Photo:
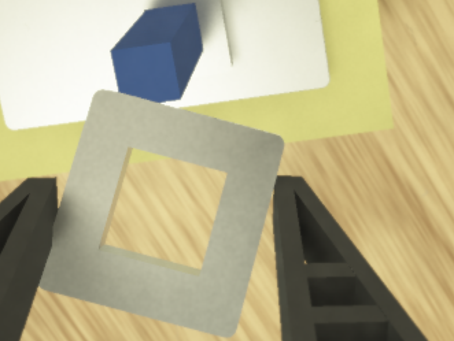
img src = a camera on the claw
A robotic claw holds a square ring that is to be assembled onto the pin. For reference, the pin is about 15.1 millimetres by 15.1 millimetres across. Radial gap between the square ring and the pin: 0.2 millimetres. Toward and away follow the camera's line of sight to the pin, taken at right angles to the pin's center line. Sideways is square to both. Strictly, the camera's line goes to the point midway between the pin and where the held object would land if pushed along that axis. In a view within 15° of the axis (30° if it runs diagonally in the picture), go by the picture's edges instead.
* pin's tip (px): (145, 75)
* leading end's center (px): (167, 206)
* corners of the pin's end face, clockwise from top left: (109, 50), (170, 42), (181, 100), (121, 108)
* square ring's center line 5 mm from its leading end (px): (163, 210)
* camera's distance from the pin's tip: 19.8 cm
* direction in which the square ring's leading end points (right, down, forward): [-0.05, 0.16, 0.99]
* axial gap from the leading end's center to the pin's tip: 71 mm
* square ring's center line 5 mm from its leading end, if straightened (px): (161, 222)
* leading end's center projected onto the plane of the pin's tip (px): (217, 68)
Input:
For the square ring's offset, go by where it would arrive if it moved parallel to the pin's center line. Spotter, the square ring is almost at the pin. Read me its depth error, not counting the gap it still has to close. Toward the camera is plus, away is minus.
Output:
+10 mm
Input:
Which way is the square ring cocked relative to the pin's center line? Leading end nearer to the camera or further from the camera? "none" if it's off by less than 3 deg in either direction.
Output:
further
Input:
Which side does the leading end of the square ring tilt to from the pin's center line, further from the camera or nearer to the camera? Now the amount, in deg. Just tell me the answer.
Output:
further, 20.0 deg
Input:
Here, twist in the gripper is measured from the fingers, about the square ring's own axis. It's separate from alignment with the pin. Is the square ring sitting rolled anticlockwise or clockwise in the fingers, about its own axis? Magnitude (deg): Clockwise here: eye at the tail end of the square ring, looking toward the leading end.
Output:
clockwise, 14.6 deg
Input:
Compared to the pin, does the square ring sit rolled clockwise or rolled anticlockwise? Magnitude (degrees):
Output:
clockwise, 23.4 deg
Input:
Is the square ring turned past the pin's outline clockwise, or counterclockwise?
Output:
clockwise
